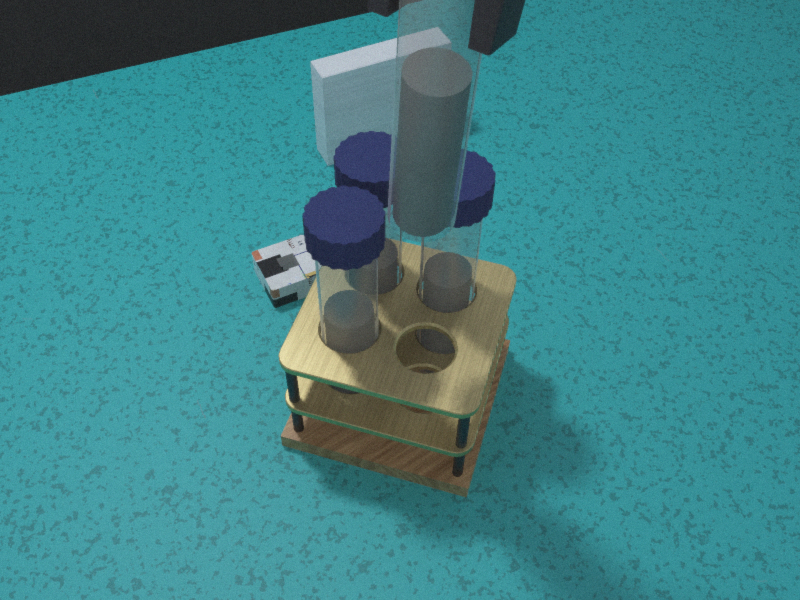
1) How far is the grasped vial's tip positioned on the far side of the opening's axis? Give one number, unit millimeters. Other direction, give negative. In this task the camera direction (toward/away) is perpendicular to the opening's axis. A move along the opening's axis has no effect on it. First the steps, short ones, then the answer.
Tip at (421, 216), opening at (425, 347)
Gap along the axis ≈ 78.0 mm
Pushed straight in, it lands at (415, 341)
Its miss has a component of 5.1 px to the far side
Scale that way ≈ 1.82 px/mm
Offset = 5.1 / 1.82 = 2.8 mm
=> 2.8

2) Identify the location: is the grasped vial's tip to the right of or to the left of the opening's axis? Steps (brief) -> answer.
Tip at (421, 216), opening at (425, 347)
Gap along the axis ≈ 78.0 mm
Pushed straight in, it lands at (415, 341)
Its miss has a component of 10.1 px left
Scale that way ≈ 2.27 px/mm
Offset = 10.1 / 2.27 = 4.4 mm
=> left

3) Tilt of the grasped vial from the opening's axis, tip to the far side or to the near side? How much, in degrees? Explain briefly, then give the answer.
If it were straight, the grasped vial would be seen about 45° from end-on
It's seen about 39° from end-on
Its tail end leans 45 - 39 = 6° to the near side, so its tip points to the far side
=> far side, 6 degrees

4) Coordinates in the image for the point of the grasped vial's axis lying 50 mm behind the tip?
(431, 121)

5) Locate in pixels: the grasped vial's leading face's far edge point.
(422, 192)

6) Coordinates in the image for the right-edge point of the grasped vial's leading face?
(452, 218)

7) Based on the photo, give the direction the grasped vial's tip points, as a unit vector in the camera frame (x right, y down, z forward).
[-0.05, 0.55, 0.84]
